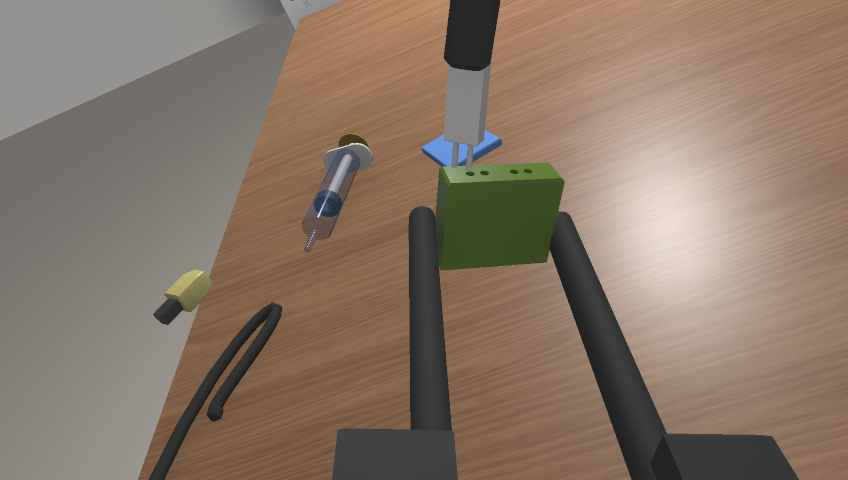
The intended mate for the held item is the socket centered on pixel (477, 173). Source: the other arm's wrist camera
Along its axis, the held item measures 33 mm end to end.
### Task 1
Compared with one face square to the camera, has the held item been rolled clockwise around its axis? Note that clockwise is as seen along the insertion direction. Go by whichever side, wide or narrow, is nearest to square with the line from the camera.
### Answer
yes
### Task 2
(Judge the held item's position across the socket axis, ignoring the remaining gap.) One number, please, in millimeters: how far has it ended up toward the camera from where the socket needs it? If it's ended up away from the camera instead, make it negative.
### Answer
+1 mm
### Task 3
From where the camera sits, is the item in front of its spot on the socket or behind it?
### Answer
in front
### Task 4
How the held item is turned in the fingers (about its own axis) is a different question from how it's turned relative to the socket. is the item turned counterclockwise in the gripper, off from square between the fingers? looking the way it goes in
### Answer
no
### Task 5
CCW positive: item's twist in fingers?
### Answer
-17.9°
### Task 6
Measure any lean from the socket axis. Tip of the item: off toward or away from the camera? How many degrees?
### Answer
Toward, 6.6°
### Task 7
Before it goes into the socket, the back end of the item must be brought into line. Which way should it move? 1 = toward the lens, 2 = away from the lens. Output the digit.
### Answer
1
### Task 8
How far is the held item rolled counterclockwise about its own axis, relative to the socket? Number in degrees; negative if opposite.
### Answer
-36.2
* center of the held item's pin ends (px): x=461, y=168
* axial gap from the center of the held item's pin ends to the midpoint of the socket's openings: 1 mm
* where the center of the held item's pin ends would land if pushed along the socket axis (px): x=460, y=173
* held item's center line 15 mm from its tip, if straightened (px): x=468, y=106
